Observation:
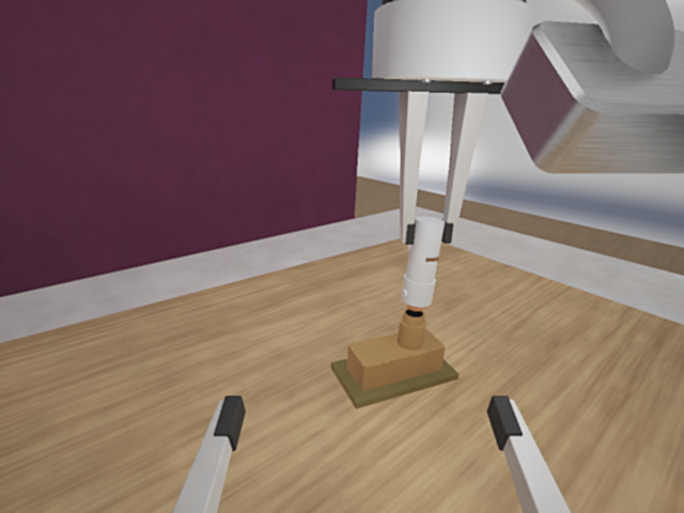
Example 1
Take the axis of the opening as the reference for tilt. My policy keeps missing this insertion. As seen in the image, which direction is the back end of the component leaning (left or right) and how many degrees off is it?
Right, 1.8 degrees
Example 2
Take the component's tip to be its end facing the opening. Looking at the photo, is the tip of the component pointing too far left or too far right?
It's pointing too far left.
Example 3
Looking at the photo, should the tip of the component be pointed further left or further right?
It should be pointed further right.
